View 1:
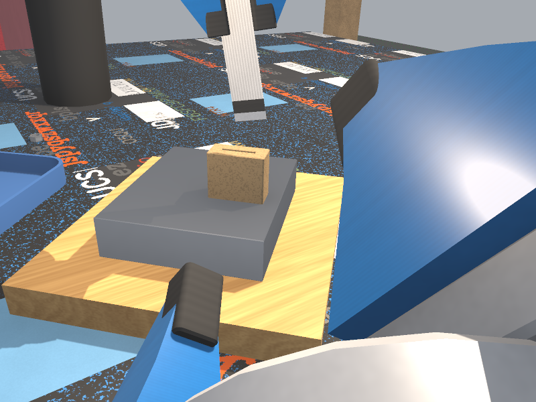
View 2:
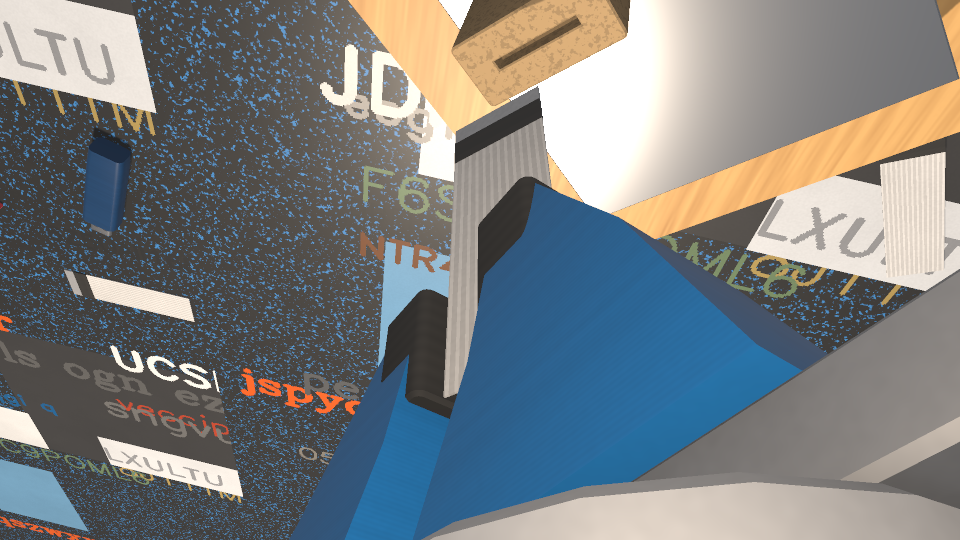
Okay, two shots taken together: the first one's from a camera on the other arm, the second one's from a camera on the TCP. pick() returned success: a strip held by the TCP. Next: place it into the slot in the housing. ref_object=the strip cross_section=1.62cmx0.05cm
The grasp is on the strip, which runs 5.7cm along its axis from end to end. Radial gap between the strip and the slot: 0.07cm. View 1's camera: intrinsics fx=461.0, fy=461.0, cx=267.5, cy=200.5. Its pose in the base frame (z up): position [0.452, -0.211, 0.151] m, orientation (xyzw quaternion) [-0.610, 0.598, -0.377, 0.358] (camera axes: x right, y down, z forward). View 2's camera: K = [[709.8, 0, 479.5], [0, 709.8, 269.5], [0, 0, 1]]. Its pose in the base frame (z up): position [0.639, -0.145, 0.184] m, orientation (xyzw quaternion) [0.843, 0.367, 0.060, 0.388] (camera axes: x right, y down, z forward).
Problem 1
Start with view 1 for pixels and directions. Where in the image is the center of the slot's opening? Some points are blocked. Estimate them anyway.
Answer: (238, 150)

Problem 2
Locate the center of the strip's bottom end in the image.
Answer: (250, 120)

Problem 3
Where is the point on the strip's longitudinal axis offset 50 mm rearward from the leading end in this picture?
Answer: (234, 11)

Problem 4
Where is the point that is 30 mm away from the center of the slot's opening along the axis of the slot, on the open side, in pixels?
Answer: (238, 92)

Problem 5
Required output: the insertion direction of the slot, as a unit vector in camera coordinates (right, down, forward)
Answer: [-0.03, 0.89, 0.46]

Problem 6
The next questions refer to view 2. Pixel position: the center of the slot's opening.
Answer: (536, 44)

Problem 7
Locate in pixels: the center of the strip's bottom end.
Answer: (496, 110)

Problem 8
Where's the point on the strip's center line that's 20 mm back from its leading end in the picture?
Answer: (498, 177)

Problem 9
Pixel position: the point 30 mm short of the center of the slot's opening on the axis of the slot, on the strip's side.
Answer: (510, 138)

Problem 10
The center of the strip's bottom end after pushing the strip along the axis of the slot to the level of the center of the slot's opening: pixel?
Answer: (511, 62)

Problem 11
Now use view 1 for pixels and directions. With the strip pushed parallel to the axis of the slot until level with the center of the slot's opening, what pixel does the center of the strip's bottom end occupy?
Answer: (250, 151)

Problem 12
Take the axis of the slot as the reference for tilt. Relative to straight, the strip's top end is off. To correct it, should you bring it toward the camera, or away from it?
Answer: toward

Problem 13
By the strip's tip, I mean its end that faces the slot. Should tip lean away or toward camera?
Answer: away

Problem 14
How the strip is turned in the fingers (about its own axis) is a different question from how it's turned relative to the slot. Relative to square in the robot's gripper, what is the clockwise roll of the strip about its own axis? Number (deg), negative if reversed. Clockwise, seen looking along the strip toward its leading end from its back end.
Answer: 23

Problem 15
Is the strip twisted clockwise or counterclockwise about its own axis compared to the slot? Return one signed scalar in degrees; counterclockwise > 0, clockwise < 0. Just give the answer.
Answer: -3

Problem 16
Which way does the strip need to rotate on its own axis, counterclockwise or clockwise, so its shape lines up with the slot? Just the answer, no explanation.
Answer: counterclockwise

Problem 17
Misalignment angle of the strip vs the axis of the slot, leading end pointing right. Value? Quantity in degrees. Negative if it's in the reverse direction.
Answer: 9

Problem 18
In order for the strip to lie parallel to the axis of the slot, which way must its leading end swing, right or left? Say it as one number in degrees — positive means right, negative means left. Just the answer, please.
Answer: -9

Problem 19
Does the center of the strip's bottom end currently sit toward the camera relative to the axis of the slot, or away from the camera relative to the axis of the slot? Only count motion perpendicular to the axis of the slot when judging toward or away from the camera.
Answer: toward

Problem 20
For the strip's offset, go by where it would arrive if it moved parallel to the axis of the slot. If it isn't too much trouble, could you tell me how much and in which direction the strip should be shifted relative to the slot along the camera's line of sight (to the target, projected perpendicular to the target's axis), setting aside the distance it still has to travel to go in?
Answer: 1 mm away from the camera

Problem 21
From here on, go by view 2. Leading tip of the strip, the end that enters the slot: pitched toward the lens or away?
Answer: Away

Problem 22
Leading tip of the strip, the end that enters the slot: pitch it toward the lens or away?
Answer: Toward the lens

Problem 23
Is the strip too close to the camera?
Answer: No.

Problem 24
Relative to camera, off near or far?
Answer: Far
